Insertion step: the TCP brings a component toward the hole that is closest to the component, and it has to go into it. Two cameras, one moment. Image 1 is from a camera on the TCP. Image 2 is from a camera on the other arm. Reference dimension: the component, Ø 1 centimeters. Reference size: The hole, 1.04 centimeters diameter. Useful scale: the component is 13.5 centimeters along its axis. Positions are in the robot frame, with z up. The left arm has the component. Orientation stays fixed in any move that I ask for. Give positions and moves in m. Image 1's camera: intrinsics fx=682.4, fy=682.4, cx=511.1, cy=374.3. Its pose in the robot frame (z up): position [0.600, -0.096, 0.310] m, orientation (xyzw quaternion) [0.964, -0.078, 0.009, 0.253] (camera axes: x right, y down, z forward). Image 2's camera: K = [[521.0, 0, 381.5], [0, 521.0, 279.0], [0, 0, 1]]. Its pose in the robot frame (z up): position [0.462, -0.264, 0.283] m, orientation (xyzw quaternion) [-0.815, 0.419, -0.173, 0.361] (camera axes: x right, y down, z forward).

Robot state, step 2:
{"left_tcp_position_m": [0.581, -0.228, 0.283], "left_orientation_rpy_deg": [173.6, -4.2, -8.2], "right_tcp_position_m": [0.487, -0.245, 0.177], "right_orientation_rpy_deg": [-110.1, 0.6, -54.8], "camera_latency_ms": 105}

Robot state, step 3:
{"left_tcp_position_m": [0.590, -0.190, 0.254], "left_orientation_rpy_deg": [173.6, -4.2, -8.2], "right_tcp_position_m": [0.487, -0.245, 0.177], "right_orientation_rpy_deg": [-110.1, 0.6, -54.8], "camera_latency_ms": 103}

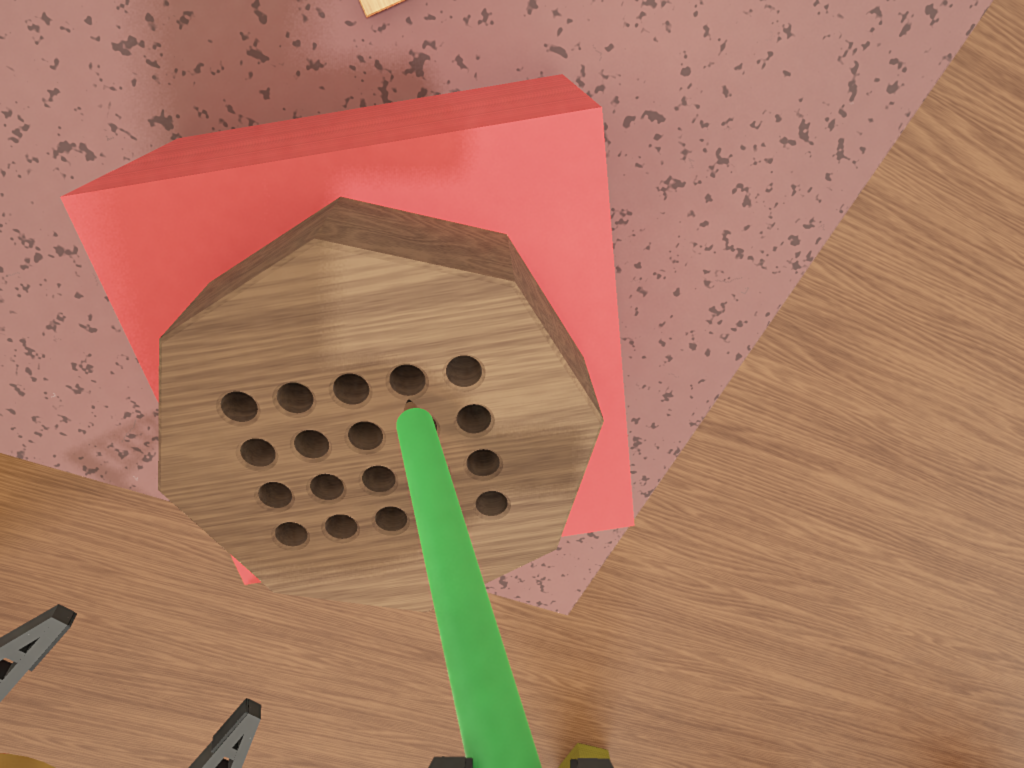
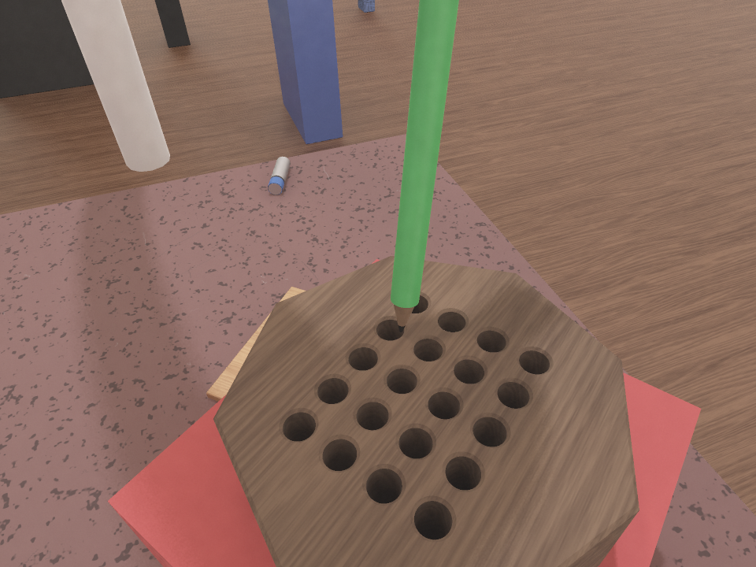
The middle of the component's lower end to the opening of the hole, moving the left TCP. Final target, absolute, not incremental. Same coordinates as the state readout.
[0.591, -0.185, 0.252]
